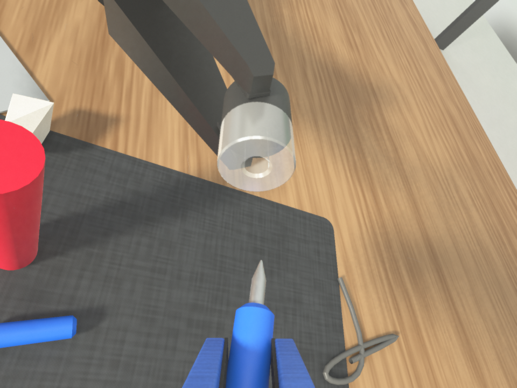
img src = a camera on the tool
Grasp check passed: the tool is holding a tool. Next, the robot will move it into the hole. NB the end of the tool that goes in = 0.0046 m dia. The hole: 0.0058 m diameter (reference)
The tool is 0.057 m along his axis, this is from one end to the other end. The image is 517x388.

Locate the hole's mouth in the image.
(256, 167)
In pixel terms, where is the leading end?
(261, 260)
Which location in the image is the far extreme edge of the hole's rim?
(256, 175)
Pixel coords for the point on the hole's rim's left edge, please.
(244, 167)
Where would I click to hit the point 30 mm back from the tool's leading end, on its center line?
(249, 357)
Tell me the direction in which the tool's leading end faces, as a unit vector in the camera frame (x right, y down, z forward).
[0.12, -0.77, 0.63]
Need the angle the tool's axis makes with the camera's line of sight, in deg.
61 degrees
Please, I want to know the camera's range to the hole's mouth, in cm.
7.7 cm
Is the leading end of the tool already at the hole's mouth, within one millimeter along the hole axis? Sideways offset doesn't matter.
yes
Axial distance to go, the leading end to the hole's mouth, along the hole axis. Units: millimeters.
0.2 mm
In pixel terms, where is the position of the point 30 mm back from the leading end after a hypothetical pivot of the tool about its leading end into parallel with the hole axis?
(262, 358)
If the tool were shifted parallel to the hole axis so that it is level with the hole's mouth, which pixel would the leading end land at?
(261, 260)
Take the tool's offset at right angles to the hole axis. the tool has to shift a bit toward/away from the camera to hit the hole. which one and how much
toward, 44.2 mm
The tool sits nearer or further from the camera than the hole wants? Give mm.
Further, 44.2 mm.
